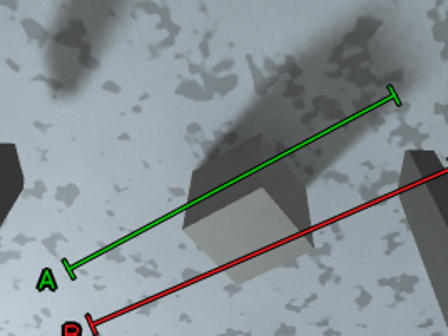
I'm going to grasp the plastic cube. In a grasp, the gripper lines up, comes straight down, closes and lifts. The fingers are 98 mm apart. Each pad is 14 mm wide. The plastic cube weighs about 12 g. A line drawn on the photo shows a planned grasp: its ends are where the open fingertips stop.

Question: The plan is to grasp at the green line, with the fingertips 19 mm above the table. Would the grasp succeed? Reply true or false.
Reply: true
